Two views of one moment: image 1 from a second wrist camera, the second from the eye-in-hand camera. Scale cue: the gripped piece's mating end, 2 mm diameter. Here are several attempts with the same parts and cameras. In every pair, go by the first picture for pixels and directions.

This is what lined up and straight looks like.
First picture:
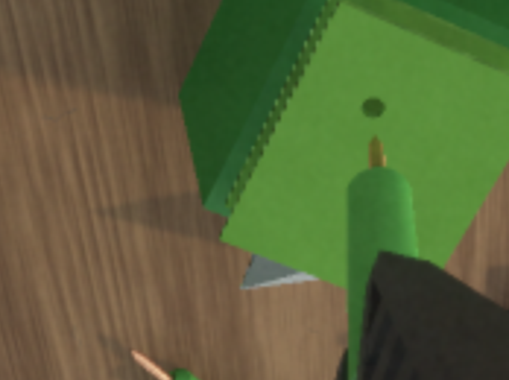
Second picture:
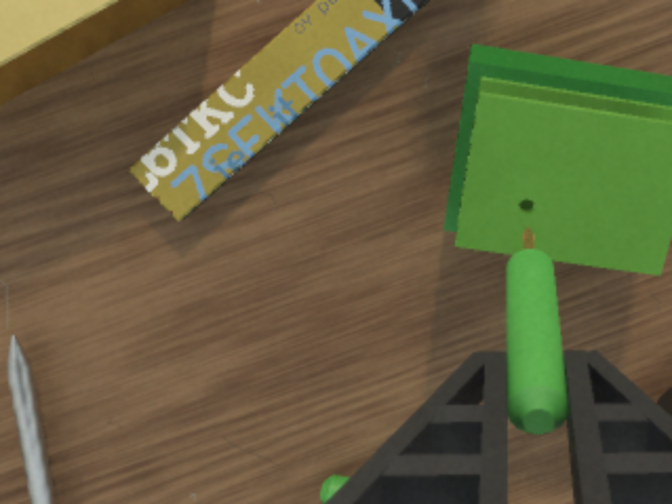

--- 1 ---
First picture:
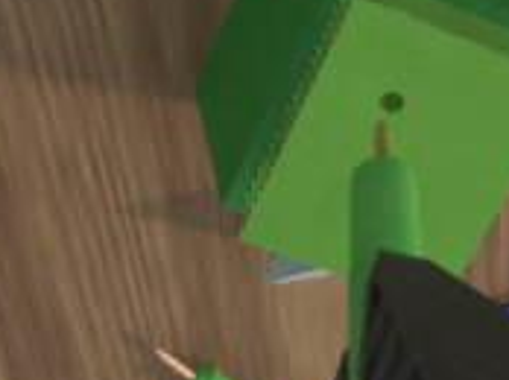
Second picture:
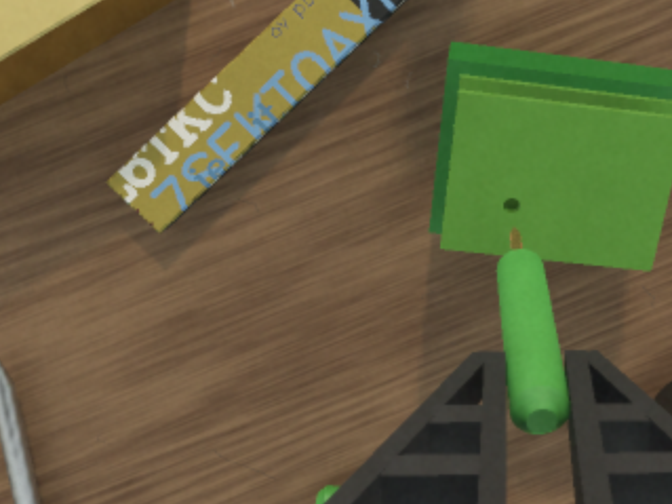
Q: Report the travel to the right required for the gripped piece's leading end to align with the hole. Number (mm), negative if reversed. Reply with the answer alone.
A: 1.7

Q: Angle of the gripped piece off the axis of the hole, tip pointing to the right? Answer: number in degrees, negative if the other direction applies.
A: 1

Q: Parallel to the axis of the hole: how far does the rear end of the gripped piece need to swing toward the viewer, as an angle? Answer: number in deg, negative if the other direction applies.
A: 2

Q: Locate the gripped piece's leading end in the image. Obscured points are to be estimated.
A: [380, 120]

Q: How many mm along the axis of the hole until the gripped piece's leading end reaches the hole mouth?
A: 5.2 mm

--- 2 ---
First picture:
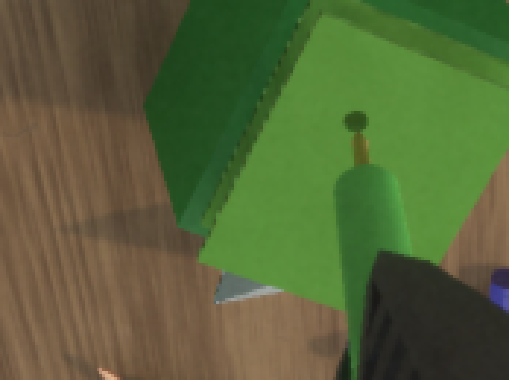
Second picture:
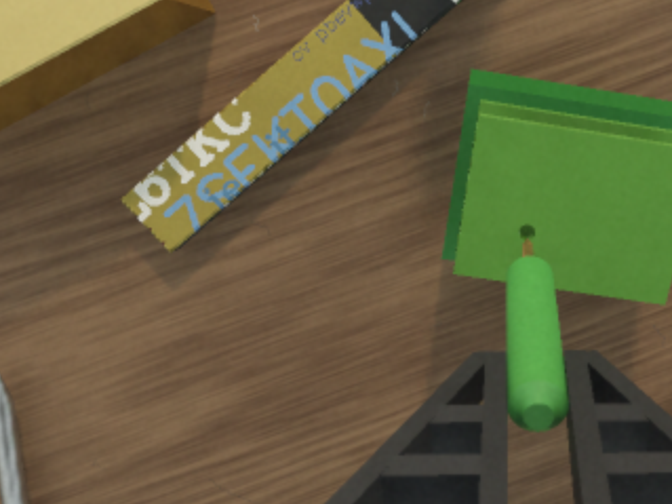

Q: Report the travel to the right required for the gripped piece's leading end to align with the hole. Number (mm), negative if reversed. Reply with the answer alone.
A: 0.0

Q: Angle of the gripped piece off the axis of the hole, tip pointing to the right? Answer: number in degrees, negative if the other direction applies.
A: 0

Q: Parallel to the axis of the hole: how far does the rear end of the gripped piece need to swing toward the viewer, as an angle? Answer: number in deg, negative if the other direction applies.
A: 0

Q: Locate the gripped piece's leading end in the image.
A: [357, 131]

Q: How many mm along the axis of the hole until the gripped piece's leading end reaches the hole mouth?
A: 2.7 mm

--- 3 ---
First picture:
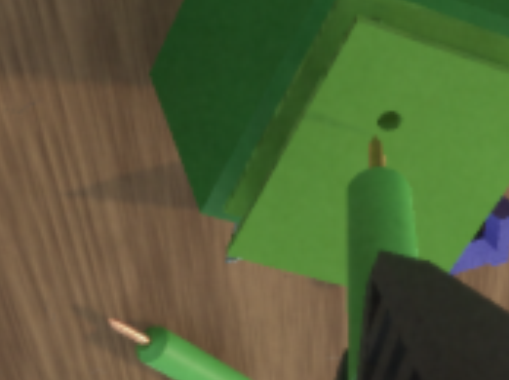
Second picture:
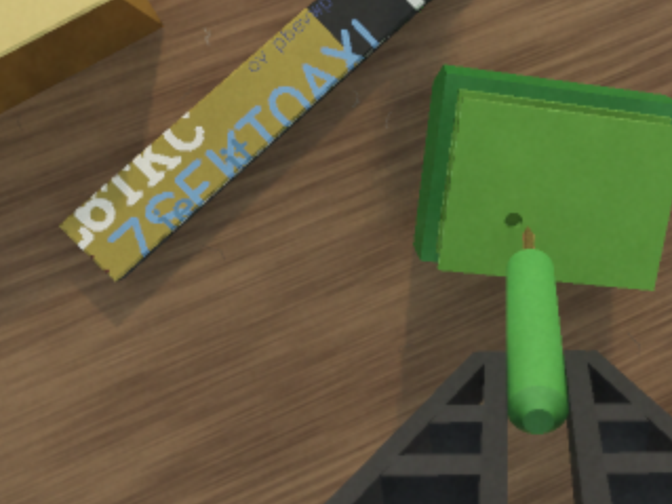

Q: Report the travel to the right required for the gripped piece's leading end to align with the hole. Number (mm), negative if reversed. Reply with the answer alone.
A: 2.4

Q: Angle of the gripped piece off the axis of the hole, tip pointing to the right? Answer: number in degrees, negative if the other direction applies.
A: 5

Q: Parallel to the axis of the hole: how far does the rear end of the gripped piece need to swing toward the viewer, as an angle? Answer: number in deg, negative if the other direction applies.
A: -11

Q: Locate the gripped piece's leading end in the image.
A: [374, 135]

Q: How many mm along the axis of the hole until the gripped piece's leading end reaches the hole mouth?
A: 0.2 mm
